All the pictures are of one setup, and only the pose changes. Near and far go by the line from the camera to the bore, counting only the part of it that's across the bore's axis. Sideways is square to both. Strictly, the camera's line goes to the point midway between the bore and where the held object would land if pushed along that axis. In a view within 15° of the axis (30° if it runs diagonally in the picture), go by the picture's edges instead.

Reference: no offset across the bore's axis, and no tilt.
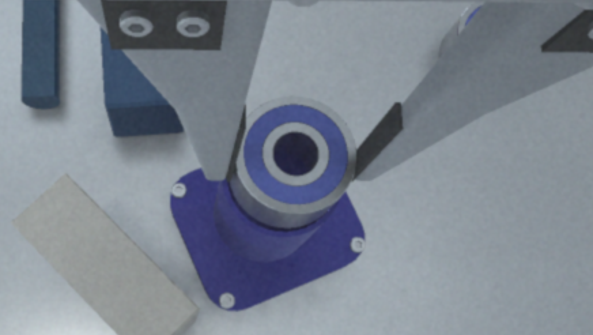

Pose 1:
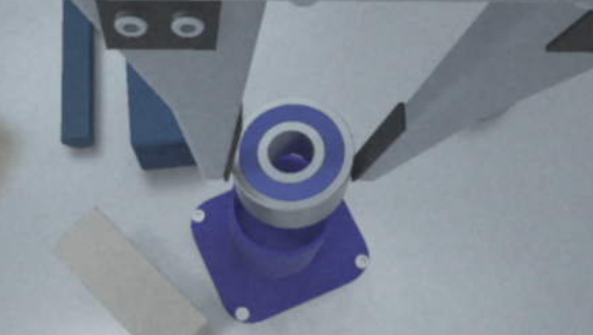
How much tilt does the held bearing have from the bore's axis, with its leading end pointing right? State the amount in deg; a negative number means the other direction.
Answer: 6
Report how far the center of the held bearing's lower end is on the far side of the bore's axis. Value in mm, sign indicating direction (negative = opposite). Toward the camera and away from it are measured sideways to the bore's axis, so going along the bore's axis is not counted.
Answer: -0.1
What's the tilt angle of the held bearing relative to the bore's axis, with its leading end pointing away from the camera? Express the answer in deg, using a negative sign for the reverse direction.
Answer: 0
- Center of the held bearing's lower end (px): (290, 174)
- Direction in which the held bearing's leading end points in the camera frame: [0.17, 0.23, 0.96]

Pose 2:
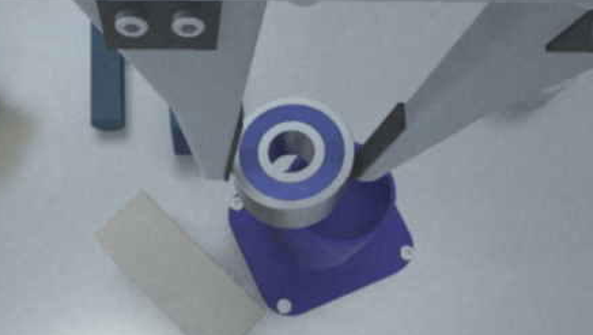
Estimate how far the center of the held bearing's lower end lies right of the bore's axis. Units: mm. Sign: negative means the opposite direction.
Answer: -15.9
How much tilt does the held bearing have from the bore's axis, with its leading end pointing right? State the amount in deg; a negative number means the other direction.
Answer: 8
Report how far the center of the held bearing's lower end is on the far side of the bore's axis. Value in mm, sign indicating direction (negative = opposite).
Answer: -10.8
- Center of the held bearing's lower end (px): (290, 174)
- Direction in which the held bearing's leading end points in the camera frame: [0.16, 0.25, 0.96]
